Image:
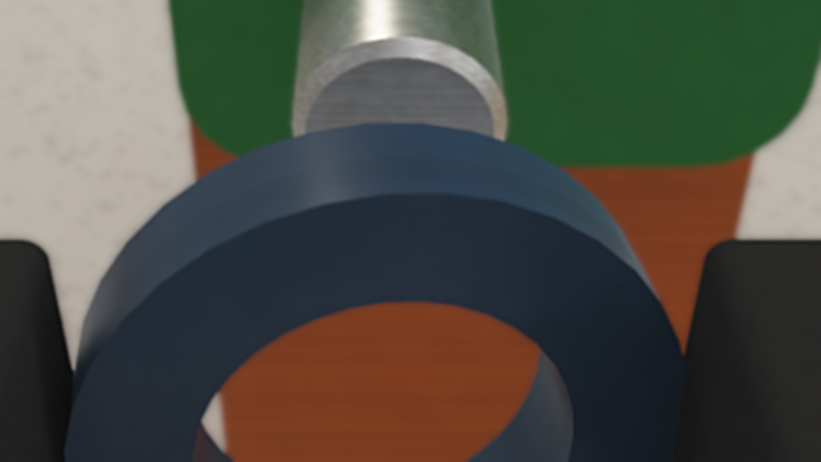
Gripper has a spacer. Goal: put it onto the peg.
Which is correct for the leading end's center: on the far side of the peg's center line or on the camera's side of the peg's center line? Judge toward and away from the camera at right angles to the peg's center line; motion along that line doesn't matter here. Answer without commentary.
camera's side

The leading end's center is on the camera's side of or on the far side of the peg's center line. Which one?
camera's side

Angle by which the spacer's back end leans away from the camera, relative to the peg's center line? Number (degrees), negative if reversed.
-7

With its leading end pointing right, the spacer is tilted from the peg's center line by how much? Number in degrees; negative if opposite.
-8

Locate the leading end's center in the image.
(369, 367)

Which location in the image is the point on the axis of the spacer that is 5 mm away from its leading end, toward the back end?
(381, 428)

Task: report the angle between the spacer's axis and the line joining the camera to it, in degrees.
42

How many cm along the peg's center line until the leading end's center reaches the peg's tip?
2.4 cm

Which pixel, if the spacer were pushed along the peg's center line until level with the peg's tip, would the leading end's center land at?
(370, 125)

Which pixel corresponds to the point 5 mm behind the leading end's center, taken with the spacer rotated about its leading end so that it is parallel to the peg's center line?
(368, 436)
